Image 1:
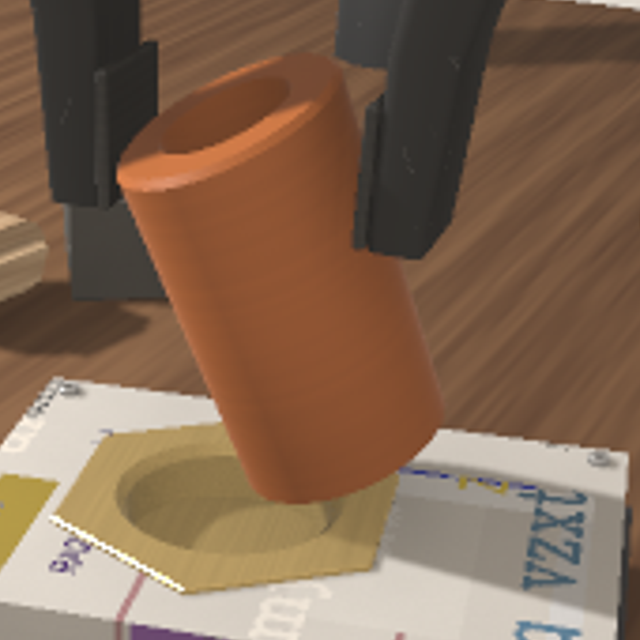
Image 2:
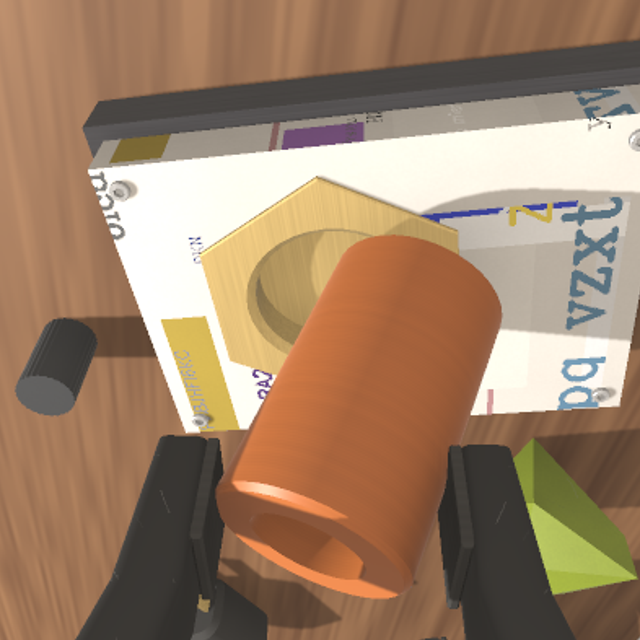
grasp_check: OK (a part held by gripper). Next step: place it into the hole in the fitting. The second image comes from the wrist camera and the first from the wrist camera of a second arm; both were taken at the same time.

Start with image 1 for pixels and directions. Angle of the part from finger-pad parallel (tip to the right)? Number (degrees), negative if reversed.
+21
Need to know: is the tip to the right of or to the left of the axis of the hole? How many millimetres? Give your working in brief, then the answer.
Tip at [343, 437], hole at [229, 494]
Gap along the axis ≈ 10.2 mm
Pushed straight in, it lands at [337, 489]
Its miss has a component of 107.6 px to the right
Scale that way ≈ 5.41 px/mm
Offset = 107.6 / 5.41 = 19.9 mm
Answer: 19.9 mm right
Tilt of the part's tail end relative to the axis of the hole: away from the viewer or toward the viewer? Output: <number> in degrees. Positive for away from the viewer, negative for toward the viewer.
-5
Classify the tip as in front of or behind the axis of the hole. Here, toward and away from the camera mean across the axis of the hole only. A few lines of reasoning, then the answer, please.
Image 1: tip at [343, 437], hole at [229, 494]
Image 2: tip at [416, 298], hole at [335, 302]
Let g be the gap along the axis, d the offset away from image 1's camera, and s the offset to the right in image 1
s ≈ 19.9 mm
In image 1 it looks 10.8 mm out along the axis: 0.88 g + 0.47 d - 0.02 s = 10.8
In image 2 it looks -1.4 mm out along the axis: 0.64 g - 0.73 d - 0.23 s = -1.4
Solving: g = 10.2 mm, d = 4.6 mm
Answer: behind
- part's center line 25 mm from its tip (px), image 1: [297, 314]
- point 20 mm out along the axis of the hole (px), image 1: [235, 390]
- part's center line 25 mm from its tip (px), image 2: [376, 390]
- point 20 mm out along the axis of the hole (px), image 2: [333, 361]
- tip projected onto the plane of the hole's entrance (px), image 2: [413, 270]
